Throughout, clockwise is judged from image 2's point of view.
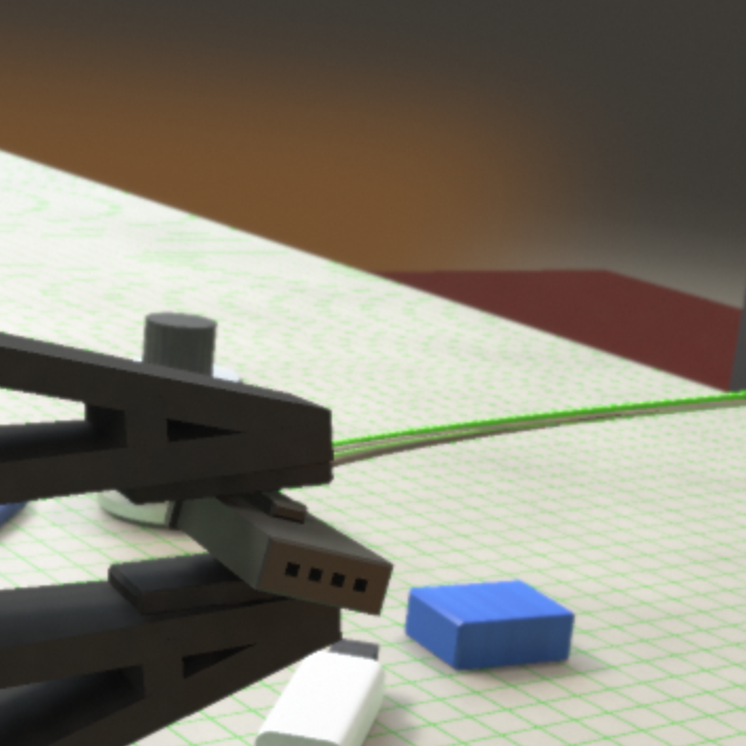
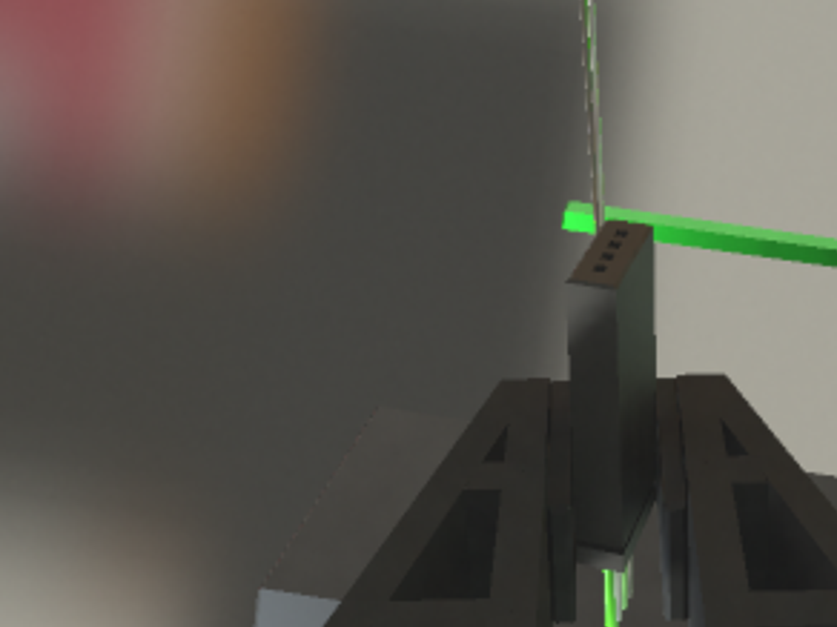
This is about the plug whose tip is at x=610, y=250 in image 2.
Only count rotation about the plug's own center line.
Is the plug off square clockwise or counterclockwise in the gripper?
Clockwise
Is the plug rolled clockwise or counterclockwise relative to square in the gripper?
Clockwise
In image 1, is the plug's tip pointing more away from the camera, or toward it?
Toward
